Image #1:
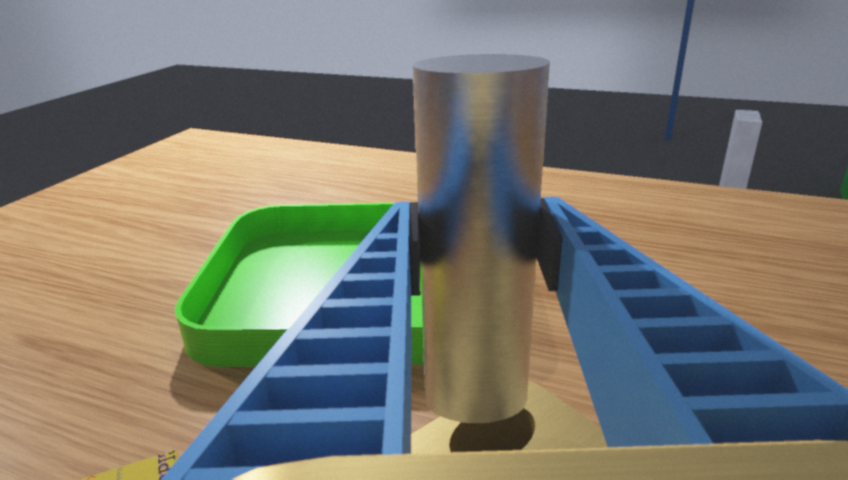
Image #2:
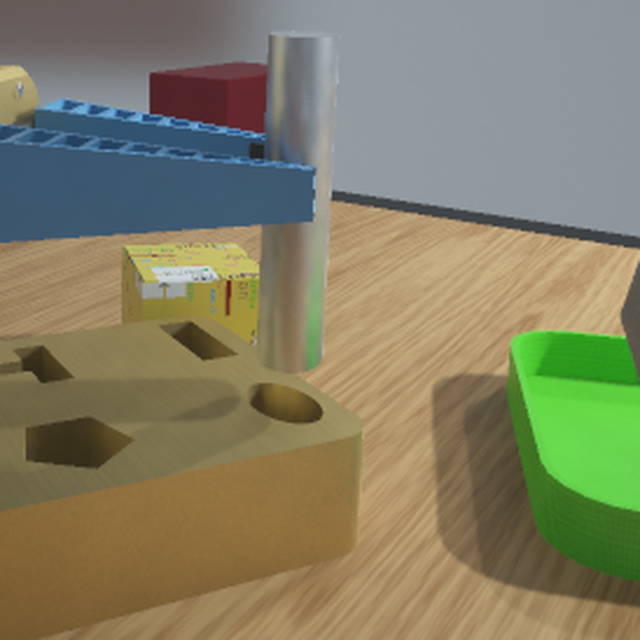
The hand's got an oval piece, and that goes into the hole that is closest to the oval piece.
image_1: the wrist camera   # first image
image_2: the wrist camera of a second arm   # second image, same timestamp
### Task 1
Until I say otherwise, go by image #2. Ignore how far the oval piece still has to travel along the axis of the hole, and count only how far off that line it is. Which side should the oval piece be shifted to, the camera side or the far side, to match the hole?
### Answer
The camera side, 5 mm.
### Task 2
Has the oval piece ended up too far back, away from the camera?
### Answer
Yes
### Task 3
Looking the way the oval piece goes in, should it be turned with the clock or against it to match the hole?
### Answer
Against it
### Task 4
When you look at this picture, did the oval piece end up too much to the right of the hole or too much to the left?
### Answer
right
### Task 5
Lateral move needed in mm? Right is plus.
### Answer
-1 mm
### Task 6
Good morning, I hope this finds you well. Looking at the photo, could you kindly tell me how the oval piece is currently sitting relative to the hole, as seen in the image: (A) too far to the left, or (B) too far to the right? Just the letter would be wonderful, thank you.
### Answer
B
